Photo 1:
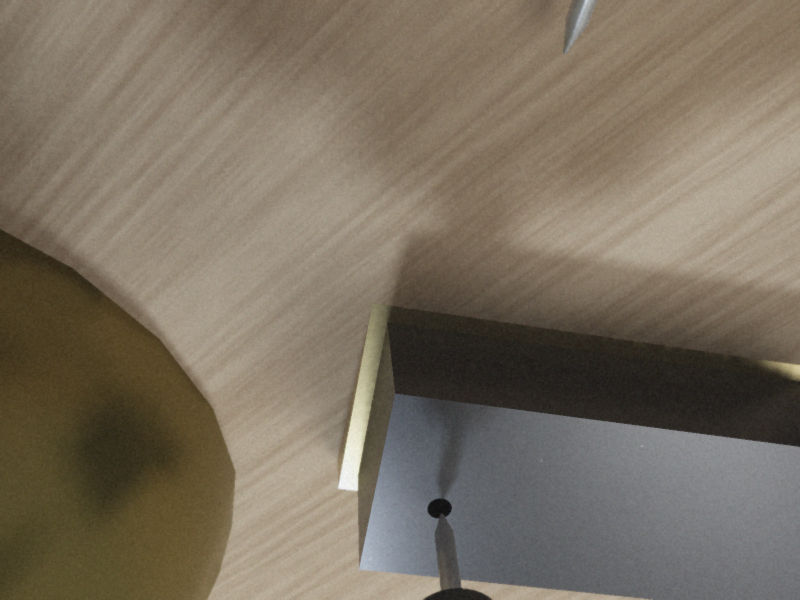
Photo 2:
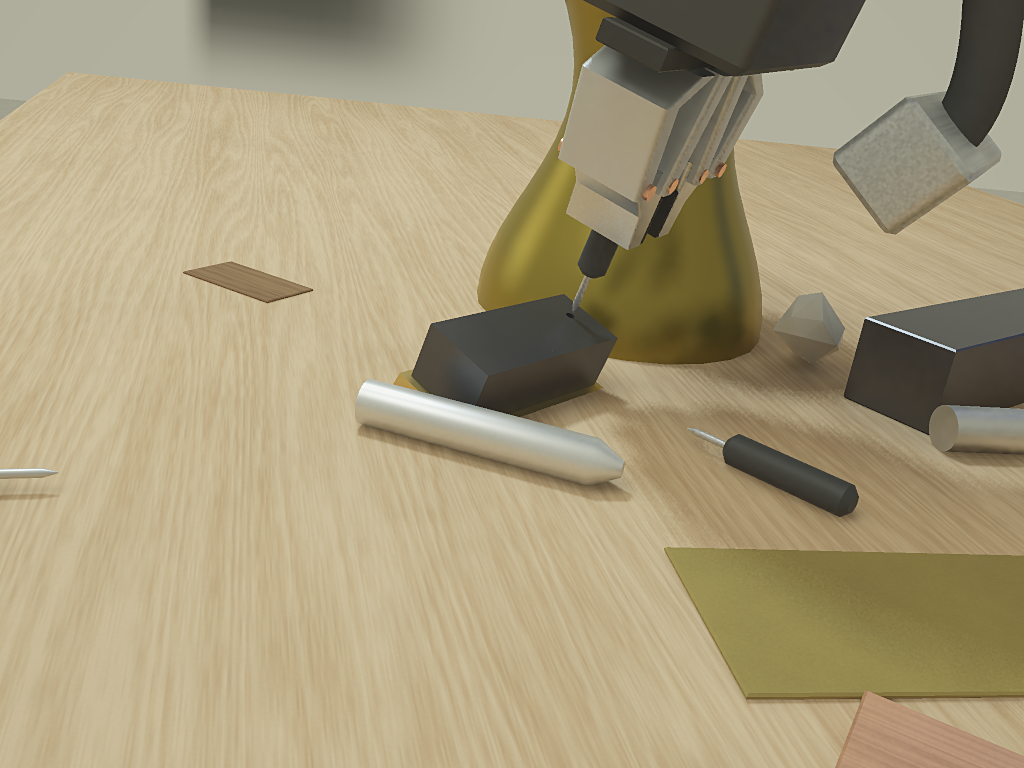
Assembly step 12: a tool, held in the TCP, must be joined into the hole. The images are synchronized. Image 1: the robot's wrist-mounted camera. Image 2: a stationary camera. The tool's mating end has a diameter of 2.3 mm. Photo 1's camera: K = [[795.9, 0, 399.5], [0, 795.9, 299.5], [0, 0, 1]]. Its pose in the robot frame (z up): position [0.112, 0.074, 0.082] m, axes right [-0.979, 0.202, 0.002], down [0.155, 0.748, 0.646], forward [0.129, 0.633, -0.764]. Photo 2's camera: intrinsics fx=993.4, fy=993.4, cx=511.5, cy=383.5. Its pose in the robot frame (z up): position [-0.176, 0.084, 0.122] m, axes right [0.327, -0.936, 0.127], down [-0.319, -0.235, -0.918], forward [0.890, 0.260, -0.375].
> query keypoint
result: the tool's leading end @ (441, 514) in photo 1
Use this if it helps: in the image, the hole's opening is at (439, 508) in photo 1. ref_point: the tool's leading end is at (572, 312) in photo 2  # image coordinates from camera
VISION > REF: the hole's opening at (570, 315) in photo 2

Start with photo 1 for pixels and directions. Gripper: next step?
It's lined up and straight, so push it straight in.
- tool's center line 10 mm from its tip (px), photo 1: (449, 575)
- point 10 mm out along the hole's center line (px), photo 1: (449, 565)
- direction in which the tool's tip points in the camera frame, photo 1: [-0.04, -0.42, 0.91]
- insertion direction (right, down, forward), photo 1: [-0.06, -0.39, 0.92]
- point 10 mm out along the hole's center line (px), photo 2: (582, 290)
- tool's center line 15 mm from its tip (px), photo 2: (589, 272)
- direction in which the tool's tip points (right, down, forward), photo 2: [-0.33, 0.80, 0.51]
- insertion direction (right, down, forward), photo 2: [-0.35, 0.77, 0.54]
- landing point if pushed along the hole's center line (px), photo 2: (570, 316)
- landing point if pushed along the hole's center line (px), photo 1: (440, 507)
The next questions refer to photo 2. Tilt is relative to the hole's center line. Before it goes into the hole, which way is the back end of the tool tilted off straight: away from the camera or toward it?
The back end is tilted 2° away from the camera.
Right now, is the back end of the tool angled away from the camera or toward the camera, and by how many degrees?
Away from the camera, 2 degrees
